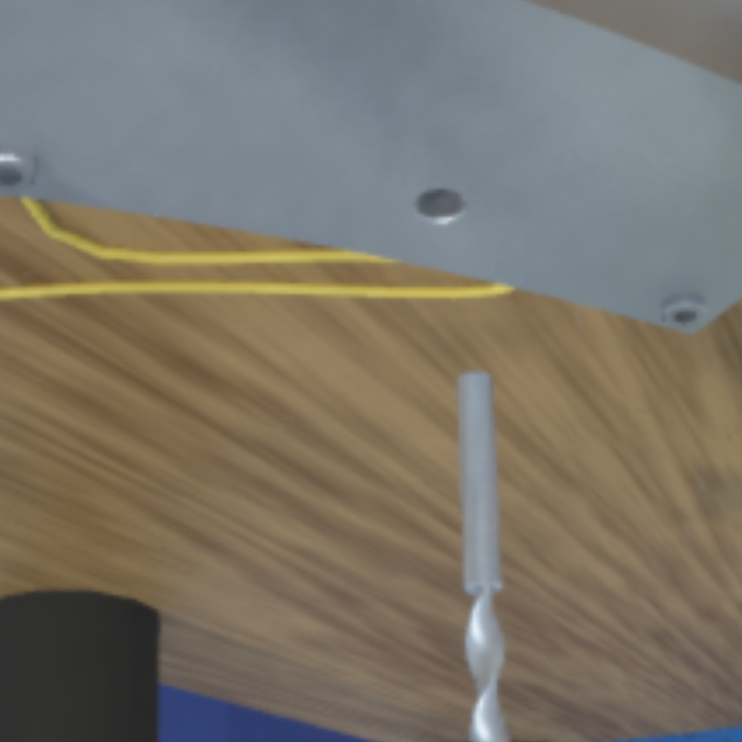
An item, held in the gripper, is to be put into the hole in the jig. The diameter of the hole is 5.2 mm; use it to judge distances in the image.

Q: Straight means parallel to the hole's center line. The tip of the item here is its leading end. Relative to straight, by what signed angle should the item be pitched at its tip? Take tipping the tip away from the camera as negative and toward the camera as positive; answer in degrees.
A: +2°
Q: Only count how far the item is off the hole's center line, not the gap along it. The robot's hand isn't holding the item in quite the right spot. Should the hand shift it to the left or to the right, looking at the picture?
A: It should shift it to the left.
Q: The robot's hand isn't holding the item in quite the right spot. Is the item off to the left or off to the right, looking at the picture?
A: It's off to the right.
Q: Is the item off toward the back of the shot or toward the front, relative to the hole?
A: Toward the back
